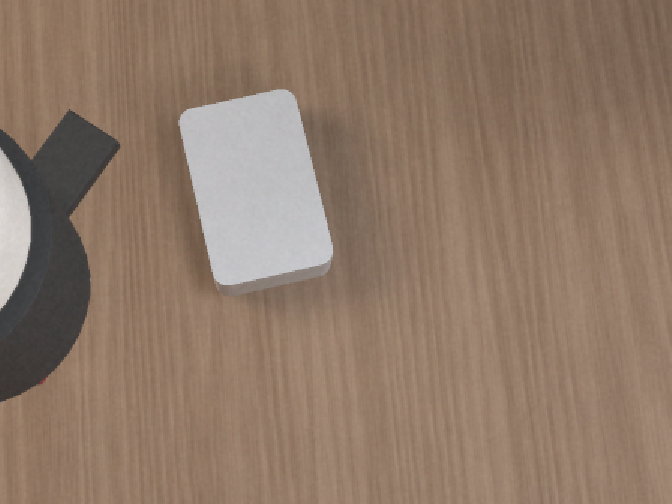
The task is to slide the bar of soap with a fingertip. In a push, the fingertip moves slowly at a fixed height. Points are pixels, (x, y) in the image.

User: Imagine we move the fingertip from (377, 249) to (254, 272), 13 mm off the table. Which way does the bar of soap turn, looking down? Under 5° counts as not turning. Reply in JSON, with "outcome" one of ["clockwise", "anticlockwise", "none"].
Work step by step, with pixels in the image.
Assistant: In the image, it goes mostly left.
The center of mass is at (255, 192).
The push's line passes below the center of mass.
Pushing left, below the center of mass, turns it clockwise.
Answer: {"outcome": "clockwise"}
